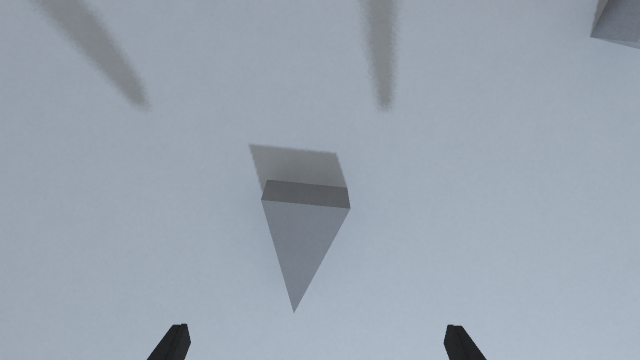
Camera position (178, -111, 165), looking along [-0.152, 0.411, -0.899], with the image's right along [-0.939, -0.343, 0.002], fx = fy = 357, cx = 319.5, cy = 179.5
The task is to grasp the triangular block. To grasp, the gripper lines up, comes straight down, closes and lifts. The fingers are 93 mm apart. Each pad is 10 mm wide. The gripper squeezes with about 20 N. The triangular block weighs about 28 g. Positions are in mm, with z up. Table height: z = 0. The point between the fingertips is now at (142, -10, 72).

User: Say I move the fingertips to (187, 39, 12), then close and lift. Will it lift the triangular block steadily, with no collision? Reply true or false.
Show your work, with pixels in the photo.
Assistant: Open fingertips: (126, 283) and (295, 283)
Their height above the table: 12 mm
Way in: a finger hits the triangular block at (297, 289).
Answer: false

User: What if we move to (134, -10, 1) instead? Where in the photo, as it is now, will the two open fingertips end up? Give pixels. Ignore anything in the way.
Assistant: (246, 228) and (416, 229)

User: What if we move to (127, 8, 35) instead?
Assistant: (237, 301) and (429, 302)
